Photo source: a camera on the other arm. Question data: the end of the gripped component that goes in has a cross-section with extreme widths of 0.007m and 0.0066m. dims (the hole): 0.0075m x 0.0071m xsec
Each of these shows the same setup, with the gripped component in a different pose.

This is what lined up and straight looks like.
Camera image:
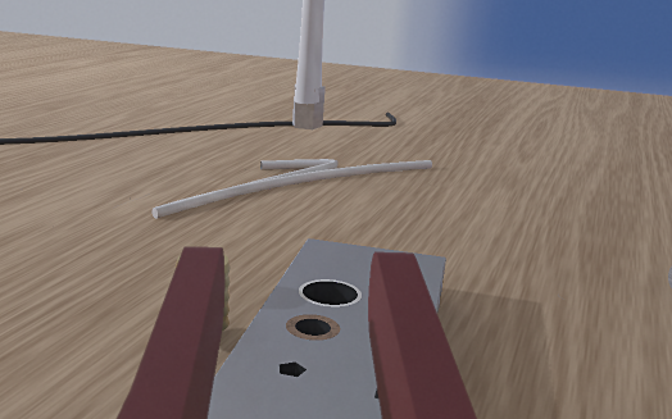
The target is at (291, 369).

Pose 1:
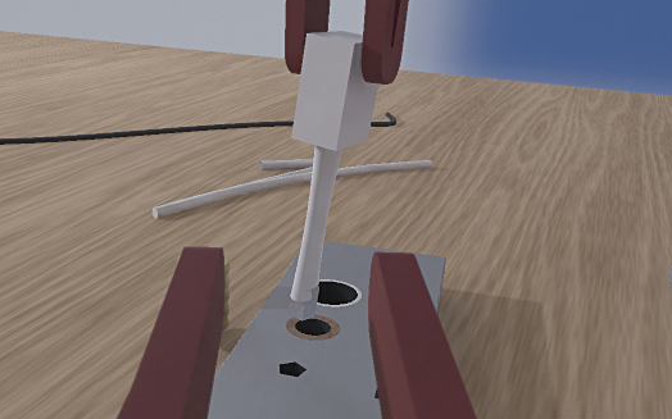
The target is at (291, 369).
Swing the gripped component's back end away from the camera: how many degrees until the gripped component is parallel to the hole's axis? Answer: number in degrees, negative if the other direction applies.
1
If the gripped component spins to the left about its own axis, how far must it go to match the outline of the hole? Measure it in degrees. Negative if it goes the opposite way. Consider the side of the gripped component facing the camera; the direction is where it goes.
-17
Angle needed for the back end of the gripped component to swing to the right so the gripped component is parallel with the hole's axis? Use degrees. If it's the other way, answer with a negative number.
-5
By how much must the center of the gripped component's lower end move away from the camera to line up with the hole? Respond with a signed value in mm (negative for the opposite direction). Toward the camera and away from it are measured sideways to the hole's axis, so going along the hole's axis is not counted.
-8.1
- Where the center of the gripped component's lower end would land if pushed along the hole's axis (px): (298, 353)

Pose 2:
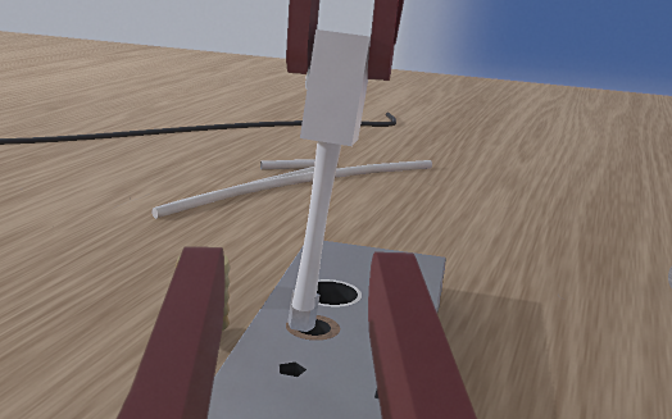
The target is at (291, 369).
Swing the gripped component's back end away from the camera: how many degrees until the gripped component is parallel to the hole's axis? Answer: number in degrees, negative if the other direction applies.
-7
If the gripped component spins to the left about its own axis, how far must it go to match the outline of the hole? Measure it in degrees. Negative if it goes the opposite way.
4
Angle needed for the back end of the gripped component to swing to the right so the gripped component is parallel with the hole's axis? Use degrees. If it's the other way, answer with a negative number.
-5
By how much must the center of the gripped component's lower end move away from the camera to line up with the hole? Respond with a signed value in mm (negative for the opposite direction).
0.3
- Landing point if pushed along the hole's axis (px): (297, 370)

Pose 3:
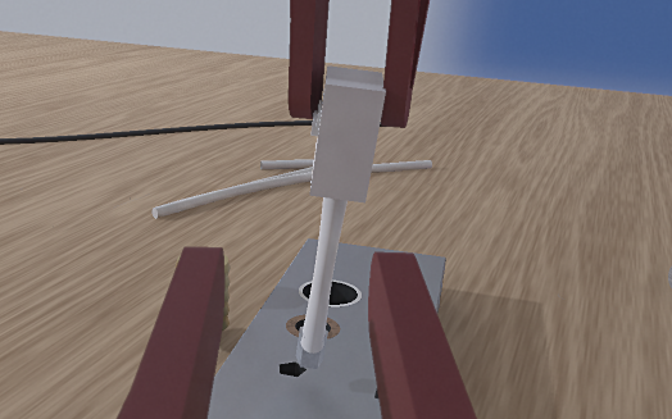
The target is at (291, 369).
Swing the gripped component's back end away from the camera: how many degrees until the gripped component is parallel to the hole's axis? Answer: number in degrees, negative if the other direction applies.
4
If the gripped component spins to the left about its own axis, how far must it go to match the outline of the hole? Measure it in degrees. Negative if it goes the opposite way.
11
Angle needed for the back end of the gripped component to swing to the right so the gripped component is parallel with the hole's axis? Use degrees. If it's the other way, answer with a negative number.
-4
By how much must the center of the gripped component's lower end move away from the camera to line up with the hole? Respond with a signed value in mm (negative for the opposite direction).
5.2
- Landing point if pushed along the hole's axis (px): (307, 381)

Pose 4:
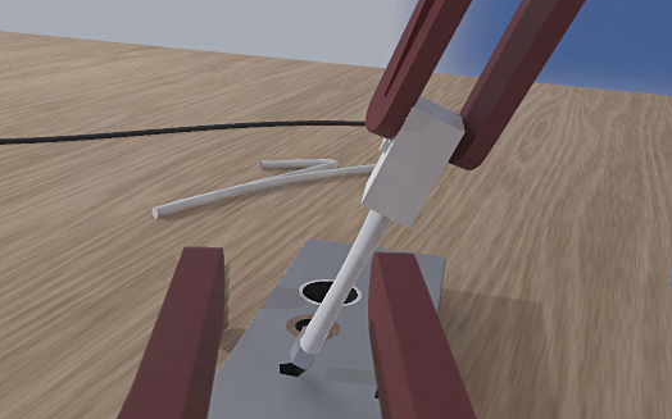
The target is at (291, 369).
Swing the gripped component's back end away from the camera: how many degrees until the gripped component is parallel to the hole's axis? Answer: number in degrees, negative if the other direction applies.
3
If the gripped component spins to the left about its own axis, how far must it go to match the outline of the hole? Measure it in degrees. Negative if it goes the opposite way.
5
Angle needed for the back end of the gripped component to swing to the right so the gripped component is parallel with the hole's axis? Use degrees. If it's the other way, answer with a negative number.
-21
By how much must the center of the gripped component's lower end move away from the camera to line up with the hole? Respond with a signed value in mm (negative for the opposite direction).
1.0
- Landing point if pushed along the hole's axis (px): (300, 371)

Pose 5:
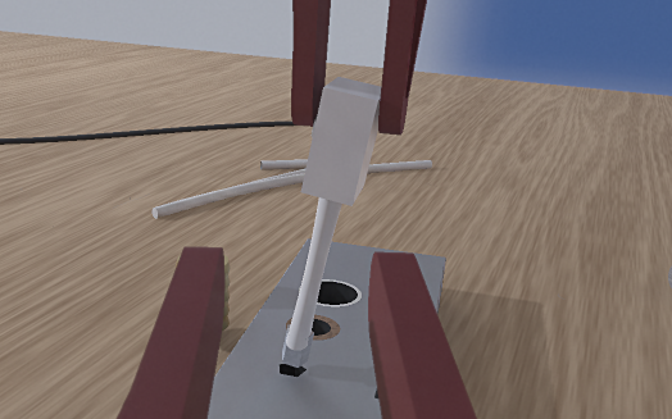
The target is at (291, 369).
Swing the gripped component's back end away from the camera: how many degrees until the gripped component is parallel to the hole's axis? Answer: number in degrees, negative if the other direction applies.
2
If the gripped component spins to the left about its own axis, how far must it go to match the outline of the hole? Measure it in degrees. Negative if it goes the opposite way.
0
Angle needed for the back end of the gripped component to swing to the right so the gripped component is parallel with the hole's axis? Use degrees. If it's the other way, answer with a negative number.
-8
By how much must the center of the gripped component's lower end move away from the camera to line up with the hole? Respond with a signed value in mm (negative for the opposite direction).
0.0
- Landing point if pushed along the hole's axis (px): (292, 369)

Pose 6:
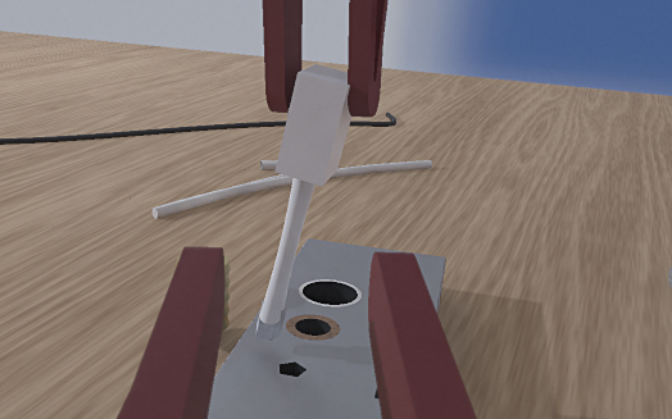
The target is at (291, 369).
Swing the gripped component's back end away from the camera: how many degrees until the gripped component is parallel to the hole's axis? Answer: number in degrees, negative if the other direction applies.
2
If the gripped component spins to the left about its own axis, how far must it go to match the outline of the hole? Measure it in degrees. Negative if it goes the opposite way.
-1
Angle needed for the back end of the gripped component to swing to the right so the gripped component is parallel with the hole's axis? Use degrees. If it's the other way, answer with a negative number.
-10
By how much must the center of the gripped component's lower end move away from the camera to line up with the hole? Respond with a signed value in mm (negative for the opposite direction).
-10.7
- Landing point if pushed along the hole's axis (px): (265, 347)

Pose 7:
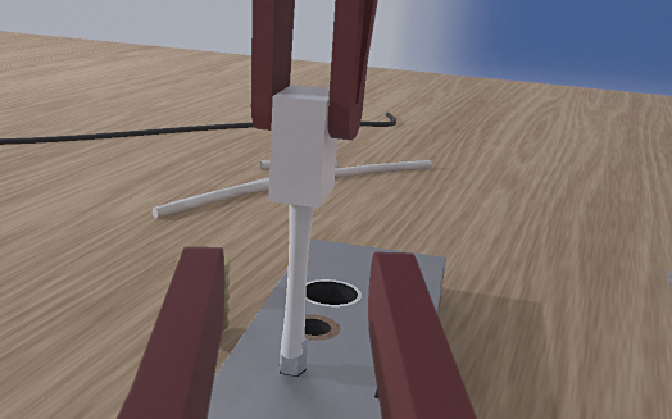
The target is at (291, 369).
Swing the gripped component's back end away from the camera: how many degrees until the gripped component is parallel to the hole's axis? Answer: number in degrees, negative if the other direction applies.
0
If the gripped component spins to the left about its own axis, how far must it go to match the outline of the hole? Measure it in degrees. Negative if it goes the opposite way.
0
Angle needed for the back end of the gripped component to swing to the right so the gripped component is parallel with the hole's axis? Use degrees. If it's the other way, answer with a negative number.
0
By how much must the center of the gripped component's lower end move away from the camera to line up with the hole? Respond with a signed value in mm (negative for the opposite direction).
0.2
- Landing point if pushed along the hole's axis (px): (291, 369)
